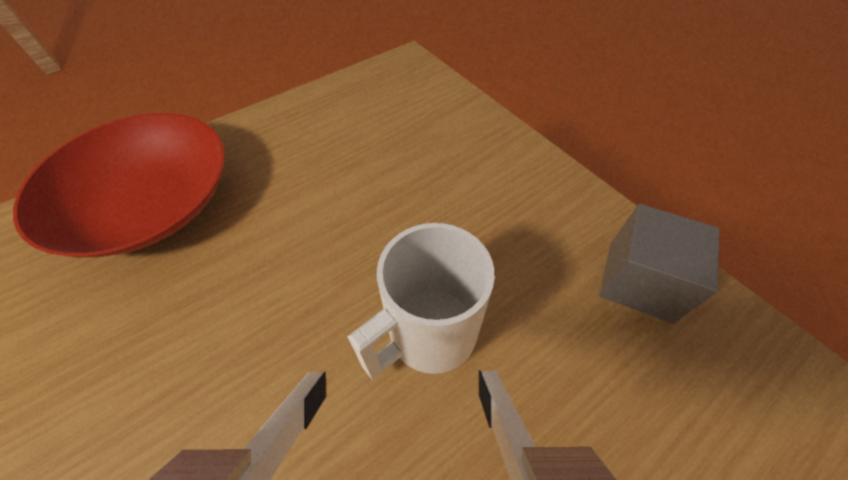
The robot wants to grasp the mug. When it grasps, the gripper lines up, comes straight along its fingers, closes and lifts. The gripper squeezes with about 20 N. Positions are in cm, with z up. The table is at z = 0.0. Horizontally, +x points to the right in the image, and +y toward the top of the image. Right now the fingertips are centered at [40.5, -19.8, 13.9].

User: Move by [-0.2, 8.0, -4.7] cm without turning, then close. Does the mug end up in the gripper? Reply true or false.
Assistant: true
